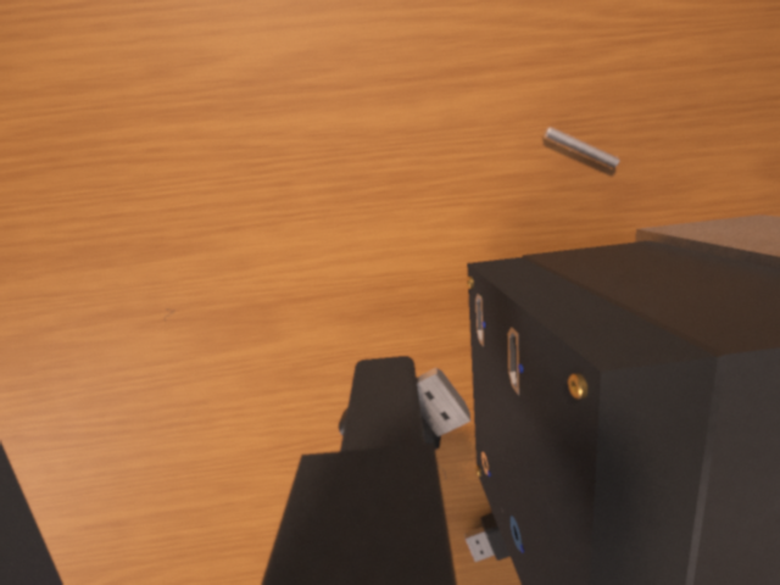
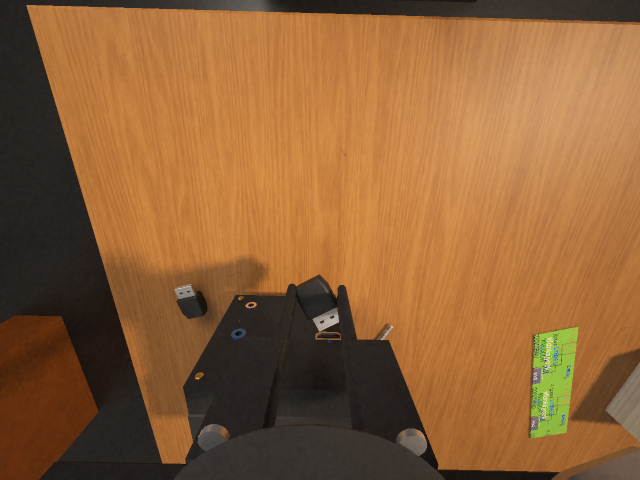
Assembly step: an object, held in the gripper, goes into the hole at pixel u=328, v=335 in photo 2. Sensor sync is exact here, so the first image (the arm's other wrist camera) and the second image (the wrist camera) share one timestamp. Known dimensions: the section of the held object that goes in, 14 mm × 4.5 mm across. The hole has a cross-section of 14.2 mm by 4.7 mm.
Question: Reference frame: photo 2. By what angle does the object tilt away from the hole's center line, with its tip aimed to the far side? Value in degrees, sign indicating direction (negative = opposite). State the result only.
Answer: -13
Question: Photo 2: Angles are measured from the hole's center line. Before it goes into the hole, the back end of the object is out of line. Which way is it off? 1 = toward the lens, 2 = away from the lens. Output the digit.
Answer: 2
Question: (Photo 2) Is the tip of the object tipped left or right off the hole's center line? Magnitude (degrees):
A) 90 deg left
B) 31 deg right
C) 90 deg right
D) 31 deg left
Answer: B
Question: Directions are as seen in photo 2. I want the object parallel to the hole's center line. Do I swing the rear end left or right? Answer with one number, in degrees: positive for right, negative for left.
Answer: +31
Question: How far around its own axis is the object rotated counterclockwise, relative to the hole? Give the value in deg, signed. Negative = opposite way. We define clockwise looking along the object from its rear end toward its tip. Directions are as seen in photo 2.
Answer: 0
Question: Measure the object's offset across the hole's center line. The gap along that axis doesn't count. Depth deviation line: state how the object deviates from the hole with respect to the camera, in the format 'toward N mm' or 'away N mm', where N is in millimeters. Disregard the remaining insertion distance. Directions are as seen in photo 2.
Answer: toward 12 mm
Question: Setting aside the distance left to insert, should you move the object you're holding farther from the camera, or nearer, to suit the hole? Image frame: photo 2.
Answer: Farther
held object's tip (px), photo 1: (453, 391)
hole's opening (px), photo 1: (513, 359)
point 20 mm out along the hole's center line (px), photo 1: (434, 368)
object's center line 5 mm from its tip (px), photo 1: (435, 401)
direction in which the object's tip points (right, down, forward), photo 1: [0.80, -0.51, -0.31]
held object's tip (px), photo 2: (330, 324)
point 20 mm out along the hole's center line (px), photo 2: (330, 308)
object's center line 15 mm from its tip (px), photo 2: (318, 301)
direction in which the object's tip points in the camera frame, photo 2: [0.47, 0.88, 0.08]
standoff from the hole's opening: 18 mm
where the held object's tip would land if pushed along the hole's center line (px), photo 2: (329, 350)
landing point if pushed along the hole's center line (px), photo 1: (532, 381)
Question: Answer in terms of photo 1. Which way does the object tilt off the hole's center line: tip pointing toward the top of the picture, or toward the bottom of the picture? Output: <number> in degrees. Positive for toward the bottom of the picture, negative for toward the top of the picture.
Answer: -19
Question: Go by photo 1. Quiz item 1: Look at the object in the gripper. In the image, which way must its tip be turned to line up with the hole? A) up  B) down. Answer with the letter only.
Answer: B
